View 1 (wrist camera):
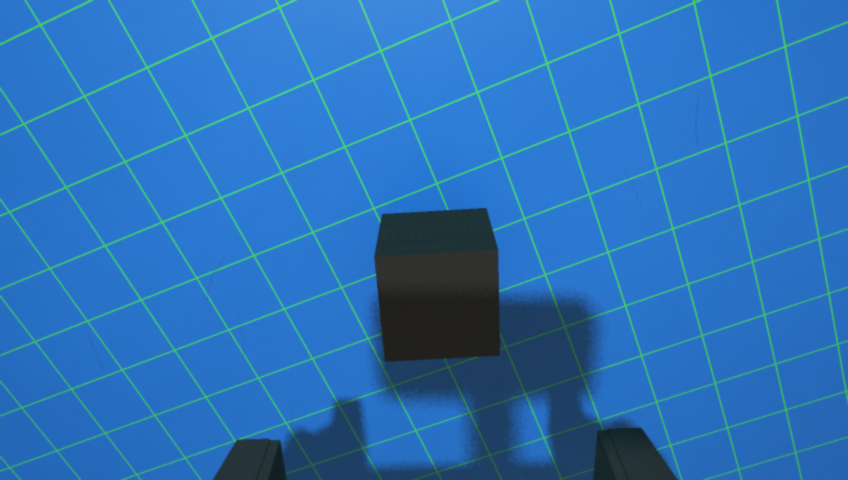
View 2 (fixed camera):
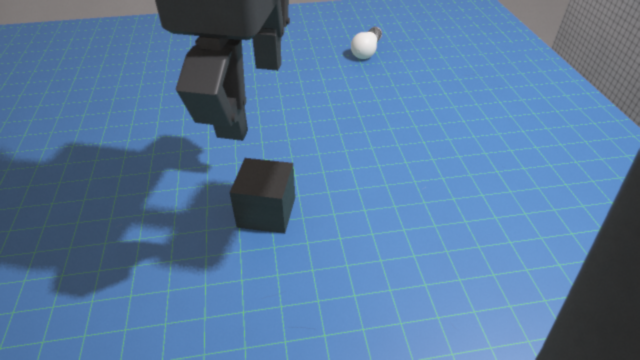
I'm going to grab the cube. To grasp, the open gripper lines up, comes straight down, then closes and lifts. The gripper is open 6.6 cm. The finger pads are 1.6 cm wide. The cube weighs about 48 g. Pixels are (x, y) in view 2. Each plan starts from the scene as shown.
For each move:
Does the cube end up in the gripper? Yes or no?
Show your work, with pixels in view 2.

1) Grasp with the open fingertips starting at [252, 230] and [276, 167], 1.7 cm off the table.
Way in: clear.
The fingers overlap it by 2.0 cm from their tips.
Width at the pads: 3.7 cm
Once gripped, the pads press on it head-on.
Weight: about 48 g
Center of mass: [264, 195], 0.1 cm horizontally from the middle of where it's gripped
The pads can hold that.
Answer: Yes

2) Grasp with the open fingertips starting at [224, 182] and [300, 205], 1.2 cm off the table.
Way in: clear.
The fingers overlap it by 2.6 cm from their tips.
Width at the pads: 4.0 cm
Once gripped, the pads press on it about 10° from head-on.
Weight: about 48 g
Center of mass: [264, 195], 0.7 cm horizontally from the middle of where it's gripped
The pads can hold that.
Answer: Yes

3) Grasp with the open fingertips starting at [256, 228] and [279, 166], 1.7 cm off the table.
Way in: clear.
The fingers overlap it by 2.0 cm from their tips.
Width at the pads: 3.7 cm
Once gripped, the pads press on it head-on.
Weight: about 48 g
Center of mass: [264, 195], 0.2 cm horizontally from the middle of where it's gripped
The pads can hold that.
Answer: Yes

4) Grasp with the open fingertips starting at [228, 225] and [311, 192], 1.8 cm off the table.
Way in: clear.
The fingers overlap it by 1.9 cm from their tips.
They meet a corner or a slope.
That's too steep for friction to hold.
Answer: No

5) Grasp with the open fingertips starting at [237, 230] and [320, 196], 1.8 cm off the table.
Way in: clear.
The fingers overlap it by 2.0 cm from their tips.
They only catch its edge, so the first finger pushes it aside.
Answer: No
